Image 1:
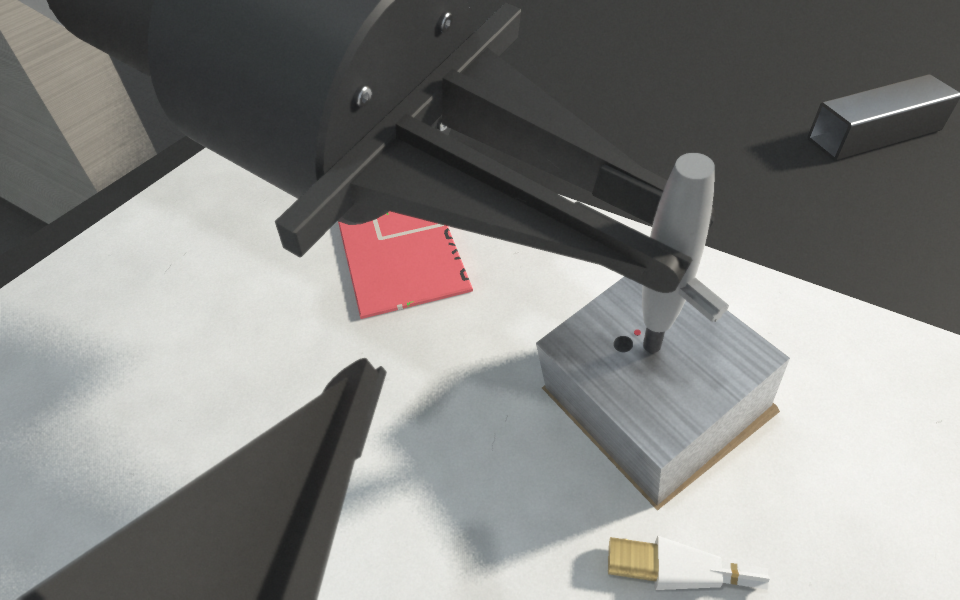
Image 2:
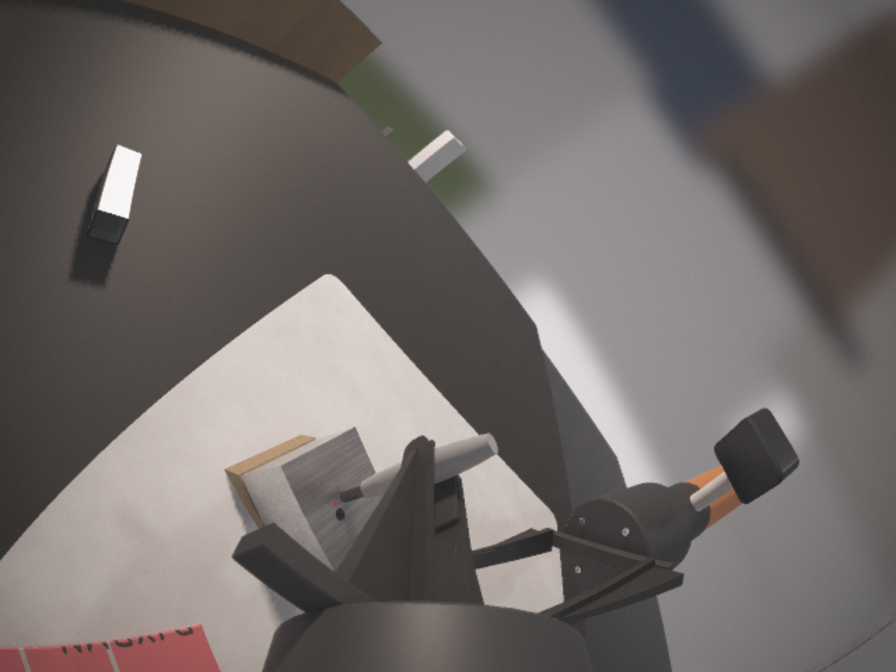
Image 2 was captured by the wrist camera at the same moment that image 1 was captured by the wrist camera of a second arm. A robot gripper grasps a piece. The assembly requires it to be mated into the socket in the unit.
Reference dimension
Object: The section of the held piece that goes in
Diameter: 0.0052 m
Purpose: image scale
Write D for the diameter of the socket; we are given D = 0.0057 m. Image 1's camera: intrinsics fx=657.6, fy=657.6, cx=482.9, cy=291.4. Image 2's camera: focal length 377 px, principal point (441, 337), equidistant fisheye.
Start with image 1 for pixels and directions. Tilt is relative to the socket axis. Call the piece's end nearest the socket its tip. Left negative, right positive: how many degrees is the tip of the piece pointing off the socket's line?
-5.5°
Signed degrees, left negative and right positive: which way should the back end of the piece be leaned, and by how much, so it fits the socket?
-5.5°
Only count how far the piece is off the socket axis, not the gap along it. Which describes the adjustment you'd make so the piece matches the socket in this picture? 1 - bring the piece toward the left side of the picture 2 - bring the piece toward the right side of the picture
1
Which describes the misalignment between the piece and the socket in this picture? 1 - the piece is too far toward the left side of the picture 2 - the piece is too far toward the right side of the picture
2
